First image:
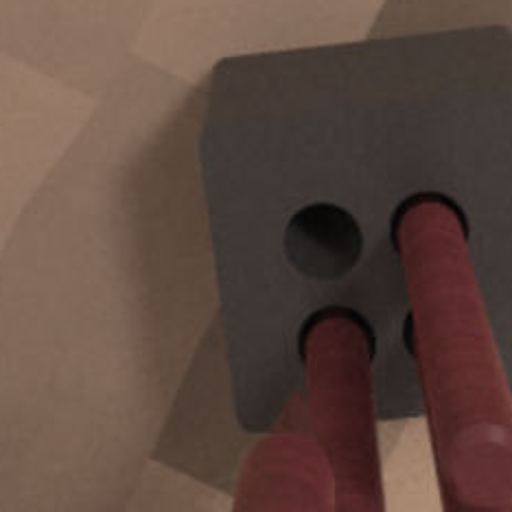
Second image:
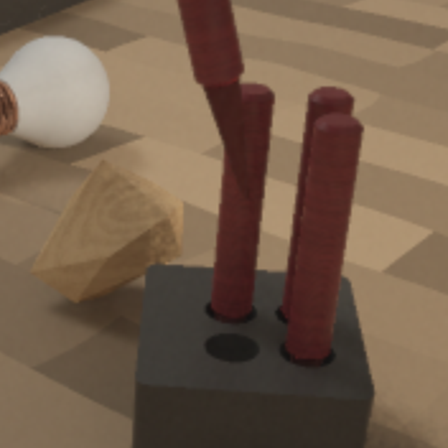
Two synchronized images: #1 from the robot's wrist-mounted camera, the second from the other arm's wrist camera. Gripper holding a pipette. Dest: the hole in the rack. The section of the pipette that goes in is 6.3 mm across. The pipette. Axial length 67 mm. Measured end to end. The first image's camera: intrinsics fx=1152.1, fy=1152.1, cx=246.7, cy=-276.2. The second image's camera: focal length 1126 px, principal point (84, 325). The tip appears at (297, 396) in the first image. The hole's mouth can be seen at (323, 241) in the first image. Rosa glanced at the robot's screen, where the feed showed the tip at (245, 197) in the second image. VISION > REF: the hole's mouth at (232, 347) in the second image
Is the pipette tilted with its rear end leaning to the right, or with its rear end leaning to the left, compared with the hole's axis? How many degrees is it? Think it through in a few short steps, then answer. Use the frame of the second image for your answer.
Tip at (245, 197)
30 mm back along its center line: (209, 27)
If it were straight, that would be at (263, 21)
The difference has a component of 52.9 px to the left
At about 6.39 px/mm, that's 52.9 / 6.39 = 8.3 mm
Its rear end leans asin(8.3 / 30) = 16° that way, so its tip points to the right
So: 16° left
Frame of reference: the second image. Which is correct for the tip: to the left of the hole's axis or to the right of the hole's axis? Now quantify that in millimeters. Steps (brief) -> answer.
Tip at (245, 197), hole at (232, 347)
Gap along the axis ≈ 32.4 mm
Pushed straight in, it lands at (229, 357)
Its miss has a component of 1.2 px to the left
Scale that way ≈ 5.4 px/mm
Offset = 1.2 / 5.4 = 0.2 mm
So: 0.2 mm left
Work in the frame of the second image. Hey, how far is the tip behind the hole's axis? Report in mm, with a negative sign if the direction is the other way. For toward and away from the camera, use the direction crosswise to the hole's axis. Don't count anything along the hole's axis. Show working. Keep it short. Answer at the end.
The second image: tip at (245, 197), hole at (232, 347)
The first image: tip at (297, 396), hole at (323, 241)
Let g be the gap along the axis, d the offset away from the second image's camera, and s the offset to the right in the second image
s ≈ -0.2 mm
In the second image it looks 25.8 mm out along the axis: 0.85 g + 0.52 d = 25.8
In the first image it looks -3.5 mm across the axis (right is positive): 1.0 d + 0.01 s = -3.5
Solving: g = 32.5 mm, d = -3.5 mm
So: -3.5
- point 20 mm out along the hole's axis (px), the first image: (327, 328)
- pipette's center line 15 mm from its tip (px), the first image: (290, 453)
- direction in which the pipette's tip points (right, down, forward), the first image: [0.09, 0.22, 0.97]
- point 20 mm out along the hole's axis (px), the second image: (241, 252)
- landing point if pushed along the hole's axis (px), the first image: (296, 241)
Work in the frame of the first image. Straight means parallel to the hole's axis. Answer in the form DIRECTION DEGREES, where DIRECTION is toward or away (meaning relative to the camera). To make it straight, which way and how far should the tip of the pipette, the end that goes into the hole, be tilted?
toward 16
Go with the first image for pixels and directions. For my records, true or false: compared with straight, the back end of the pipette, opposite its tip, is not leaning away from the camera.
True
